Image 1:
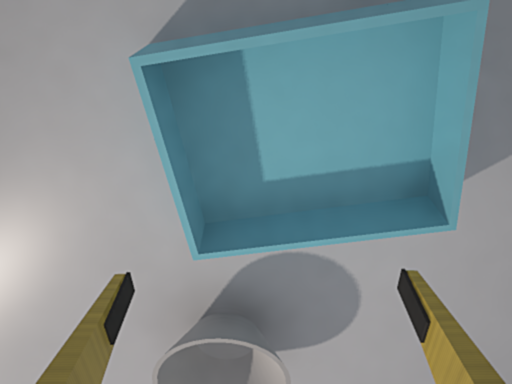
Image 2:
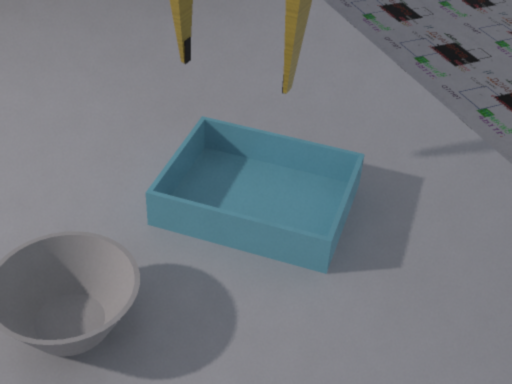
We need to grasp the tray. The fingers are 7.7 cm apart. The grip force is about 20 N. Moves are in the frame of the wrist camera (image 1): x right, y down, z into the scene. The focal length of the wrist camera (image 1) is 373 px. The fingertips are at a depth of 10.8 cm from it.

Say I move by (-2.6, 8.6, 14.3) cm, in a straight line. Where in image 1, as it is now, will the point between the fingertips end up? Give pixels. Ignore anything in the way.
(221, 356)

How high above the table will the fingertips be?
3.3 cm

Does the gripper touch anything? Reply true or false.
true

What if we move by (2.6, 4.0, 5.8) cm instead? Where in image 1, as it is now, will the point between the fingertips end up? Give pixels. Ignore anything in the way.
(319, 338)

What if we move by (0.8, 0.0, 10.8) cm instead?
(274, 235)
